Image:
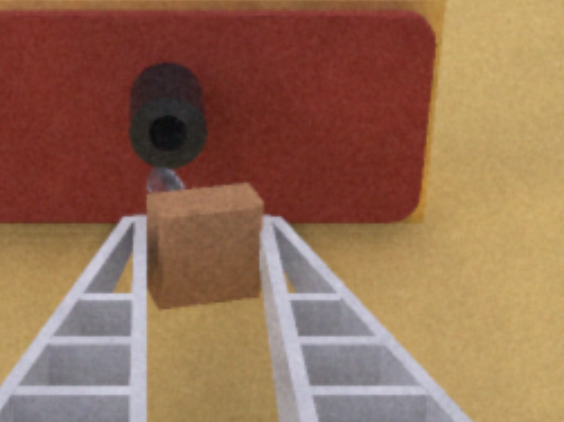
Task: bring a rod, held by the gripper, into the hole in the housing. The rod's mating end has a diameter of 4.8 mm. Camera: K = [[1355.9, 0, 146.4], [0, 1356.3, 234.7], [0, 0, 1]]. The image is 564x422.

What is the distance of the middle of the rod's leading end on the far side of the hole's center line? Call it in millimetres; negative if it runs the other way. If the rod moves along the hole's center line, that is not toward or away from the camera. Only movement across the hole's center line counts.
4

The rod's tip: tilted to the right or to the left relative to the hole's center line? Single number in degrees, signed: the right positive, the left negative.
-14.4

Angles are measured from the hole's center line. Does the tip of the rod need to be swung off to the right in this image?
Yes.

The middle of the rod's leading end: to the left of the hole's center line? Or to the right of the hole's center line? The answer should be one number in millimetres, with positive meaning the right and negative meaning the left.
-2

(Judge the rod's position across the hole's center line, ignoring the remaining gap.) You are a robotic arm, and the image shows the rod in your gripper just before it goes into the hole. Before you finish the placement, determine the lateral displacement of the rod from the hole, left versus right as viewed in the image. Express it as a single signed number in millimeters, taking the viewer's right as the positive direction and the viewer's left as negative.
-2 mm

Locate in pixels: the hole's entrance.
(168, 133)

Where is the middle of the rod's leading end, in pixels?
(157, 175)

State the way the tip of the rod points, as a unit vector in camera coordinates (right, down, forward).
[-0.25, -0.43, 0.87]

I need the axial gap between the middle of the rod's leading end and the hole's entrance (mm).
6 mm

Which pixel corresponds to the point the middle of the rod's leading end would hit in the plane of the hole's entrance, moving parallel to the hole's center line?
(157, 159)
